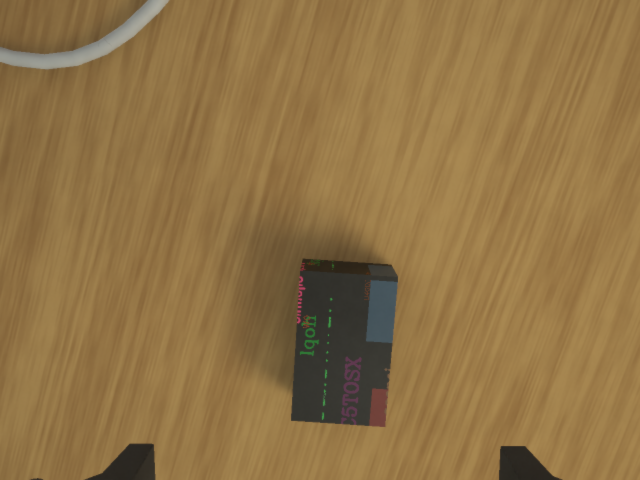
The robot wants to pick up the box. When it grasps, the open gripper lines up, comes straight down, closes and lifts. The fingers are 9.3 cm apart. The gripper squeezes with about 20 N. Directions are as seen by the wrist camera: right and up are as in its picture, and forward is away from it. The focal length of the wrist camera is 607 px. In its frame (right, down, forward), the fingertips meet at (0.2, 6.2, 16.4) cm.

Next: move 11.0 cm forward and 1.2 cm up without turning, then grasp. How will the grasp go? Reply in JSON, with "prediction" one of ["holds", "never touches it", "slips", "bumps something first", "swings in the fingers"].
{"prediction": "holds"}
